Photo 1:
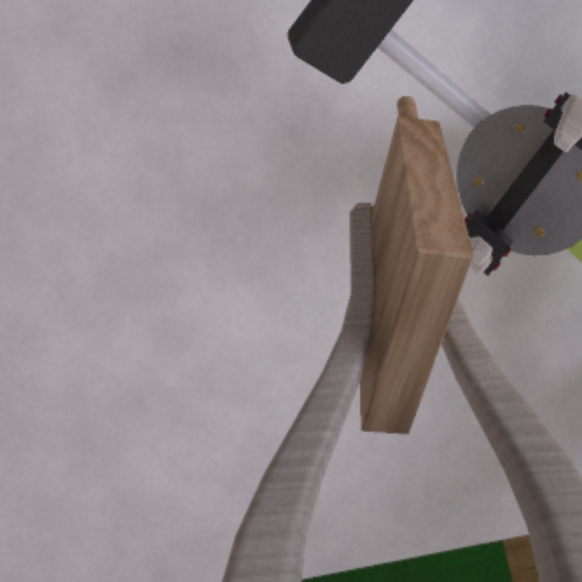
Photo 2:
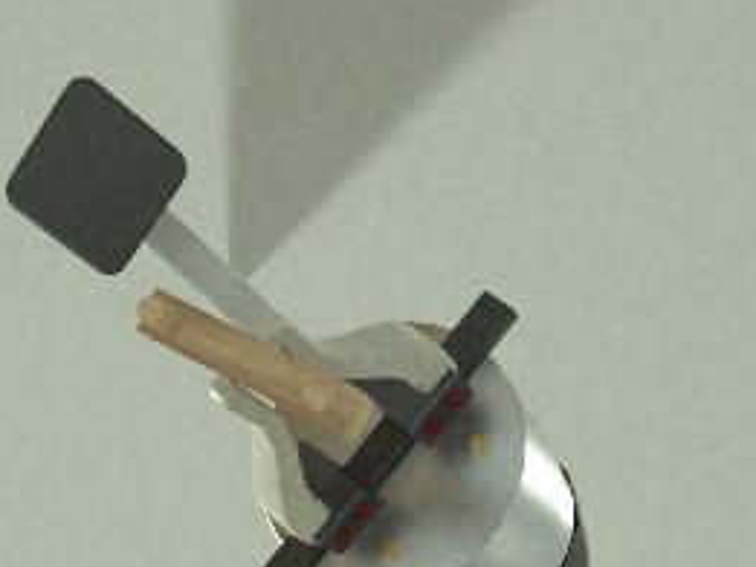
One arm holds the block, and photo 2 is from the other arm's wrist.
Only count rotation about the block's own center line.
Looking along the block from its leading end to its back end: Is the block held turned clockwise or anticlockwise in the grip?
anticlockwise

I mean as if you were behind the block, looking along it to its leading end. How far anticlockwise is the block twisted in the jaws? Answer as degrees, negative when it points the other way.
-11

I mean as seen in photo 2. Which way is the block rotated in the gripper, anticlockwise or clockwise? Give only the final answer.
anticlockwise

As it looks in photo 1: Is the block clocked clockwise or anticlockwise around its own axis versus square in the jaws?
clockwise
